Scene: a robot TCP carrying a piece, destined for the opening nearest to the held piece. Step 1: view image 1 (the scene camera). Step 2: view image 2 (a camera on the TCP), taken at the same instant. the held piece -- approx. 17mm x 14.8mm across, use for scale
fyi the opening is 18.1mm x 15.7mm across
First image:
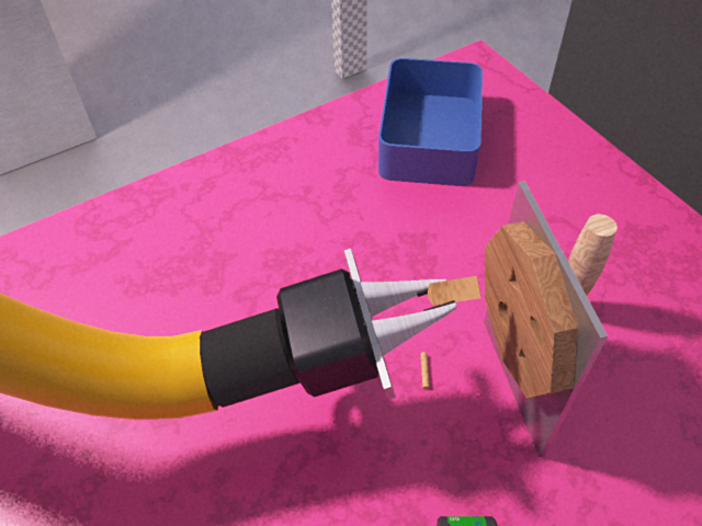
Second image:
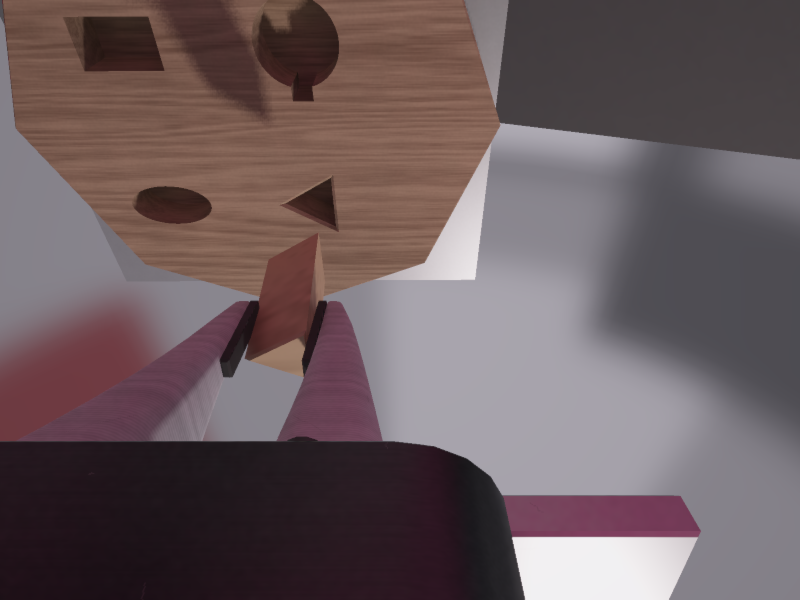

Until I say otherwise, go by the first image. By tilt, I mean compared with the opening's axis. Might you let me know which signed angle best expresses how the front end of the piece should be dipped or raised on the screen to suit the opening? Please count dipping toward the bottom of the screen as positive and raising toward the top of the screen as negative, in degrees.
-2°
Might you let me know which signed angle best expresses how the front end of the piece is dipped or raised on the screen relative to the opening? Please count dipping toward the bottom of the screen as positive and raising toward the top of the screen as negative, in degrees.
+2°
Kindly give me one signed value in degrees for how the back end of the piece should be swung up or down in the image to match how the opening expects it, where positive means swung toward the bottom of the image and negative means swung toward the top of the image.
+2°
